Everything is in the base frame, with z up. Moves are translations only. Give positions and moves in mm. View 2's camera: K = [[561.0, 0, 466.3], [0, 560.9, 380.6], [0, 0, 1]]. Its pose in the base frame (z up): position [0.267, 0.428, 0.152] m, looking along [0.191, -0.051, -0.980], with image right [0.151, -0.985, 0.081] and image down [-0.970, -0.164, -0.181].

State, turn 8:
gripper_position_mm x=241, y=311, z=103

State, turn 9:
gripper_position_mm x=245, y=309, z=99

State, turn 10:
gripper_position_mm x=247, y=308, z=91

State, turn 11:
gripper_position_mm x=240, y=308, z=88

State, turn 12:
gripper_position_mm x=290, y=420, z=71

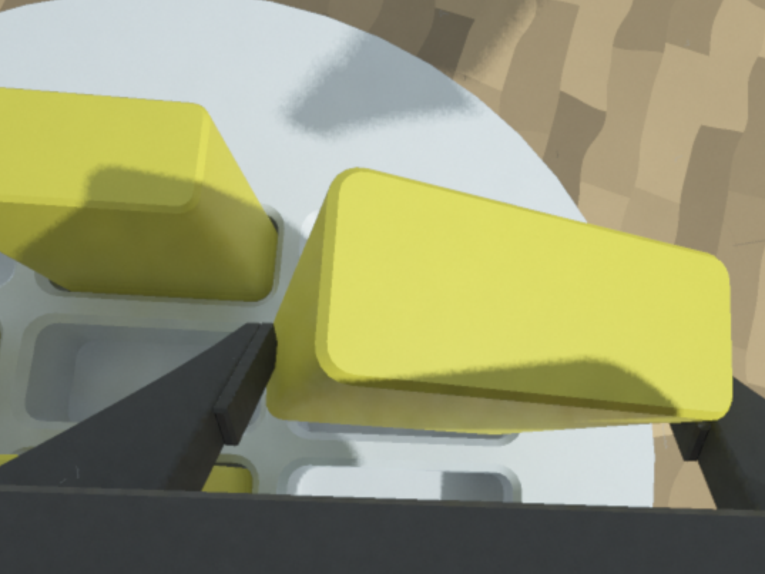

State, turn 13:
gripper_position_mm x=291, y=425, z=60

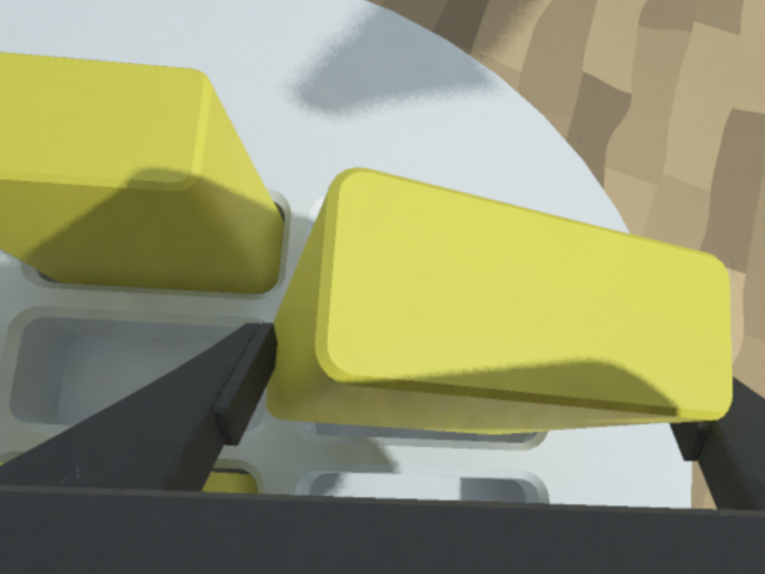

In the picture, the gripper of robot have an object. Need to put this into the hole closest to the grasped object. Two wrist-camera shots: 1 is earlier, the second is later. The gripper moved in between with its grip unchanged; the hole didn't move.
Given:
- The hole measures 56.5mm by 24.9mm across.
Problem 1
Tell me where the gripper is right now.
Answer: x=291, y=425, z=60
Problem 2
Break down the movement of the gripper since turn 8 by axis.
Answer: x=50, y=114, z=-43
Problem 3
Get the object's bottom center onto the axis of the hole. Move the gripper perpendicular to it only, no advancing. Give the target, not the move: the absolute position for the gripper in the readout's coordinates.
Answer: x=292, y=419, z=60
